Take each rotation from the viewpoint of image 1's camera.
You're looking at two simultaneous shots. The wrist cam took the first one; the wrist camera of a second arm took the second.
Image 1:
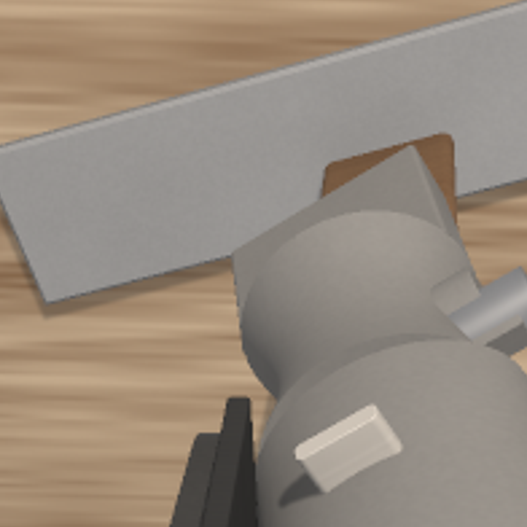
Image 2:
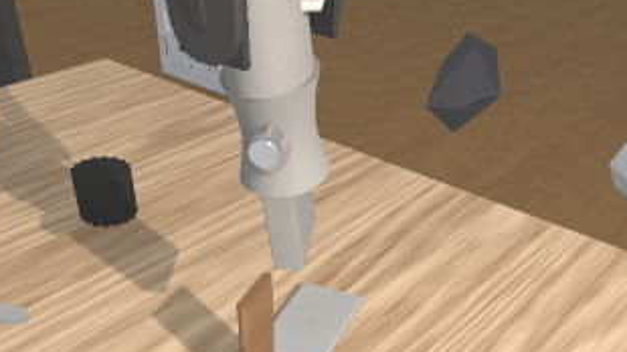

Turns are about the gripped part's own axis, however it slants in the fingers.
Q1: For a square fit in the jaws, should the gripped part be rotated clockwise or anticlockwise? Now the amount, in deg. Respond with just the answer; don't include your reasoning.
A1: 29 deg clockwise
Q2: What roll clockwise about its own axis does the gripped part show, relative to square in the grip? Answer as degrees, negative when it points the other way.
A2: -29
